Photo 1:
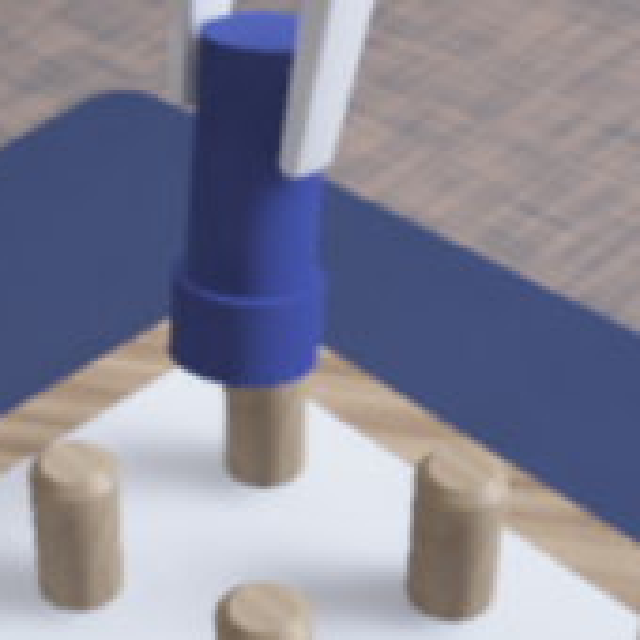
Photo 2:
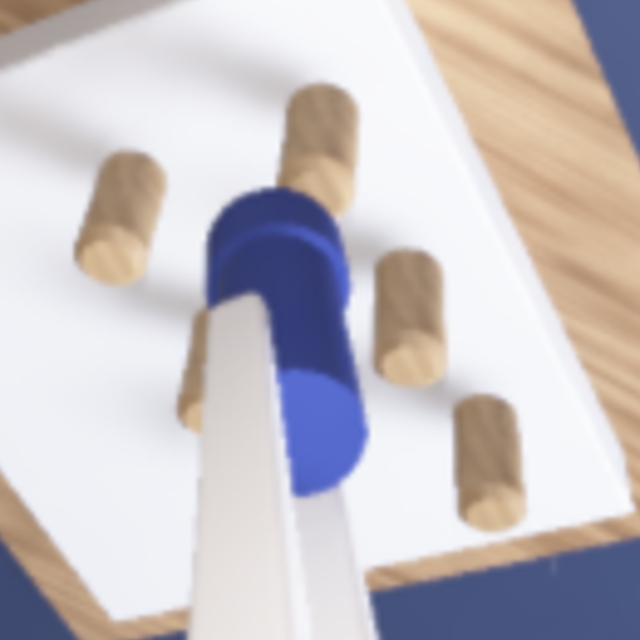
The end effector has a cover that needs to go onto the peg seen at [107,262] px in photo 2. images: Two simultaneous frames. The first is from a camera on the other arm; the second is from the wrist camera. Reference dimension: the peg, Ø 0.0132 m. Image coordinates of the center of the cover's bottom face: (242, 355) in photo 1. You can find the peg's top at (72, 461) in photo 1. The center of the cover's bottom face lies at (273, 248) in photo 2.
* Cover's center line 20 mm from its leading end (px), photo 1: (251, 230)
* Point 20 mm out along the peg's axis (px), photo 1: (64, 354)
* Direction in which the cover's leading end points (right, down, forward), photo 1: [-0.02, 0.91, 0.42]
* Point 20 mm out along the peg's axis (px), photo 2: (82, 344)
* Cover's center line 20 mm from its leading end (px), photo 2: (280, 312)
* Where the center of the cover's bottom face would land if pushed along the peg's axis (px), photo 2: (276, 230)
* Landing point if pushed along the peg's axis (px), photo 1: (242, 380)

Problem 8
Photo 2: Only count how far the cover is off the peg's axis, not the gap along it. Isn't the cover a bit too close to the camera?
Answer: Yes

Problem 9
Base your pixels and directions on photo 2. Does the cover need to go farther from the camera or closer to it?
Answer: Farther from the camera, by 15.2 mm.

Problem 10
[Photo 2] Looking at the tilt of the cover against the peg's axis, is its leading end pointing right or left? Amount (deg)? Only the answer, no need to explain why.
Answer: 5° left

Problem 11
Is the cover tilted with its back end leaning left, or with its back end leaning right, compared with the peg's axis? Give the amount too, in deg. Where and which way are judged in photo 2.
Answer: 5° right

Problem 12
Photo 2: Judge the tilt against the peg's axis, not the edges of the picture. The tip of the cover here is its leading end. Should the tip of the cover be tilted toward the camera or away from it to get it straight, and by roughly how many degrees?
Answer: Toward the camera, 13°

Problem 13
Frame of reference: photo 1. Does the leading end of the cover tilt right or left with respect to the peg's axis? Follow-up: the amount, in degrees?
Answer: 5° left

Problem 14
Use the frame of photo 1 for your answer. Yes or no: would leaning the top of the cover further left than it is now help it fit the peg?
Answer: yes
